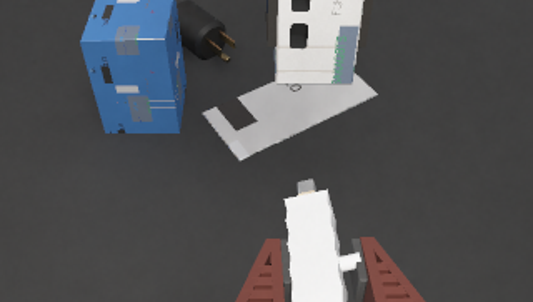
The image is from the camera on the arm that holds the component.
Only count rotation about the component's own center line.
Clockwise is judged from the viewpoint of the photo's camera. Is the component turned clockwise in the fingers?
No

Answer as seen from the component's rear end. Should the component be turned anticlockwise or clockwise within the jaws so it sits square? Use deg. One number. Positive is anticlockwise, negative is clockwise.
-16

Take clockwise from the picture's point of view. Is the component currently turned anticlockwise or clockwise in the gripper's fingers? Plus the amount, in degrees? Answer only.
16° anticlockwise

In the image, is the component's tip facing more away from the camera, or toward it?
Away
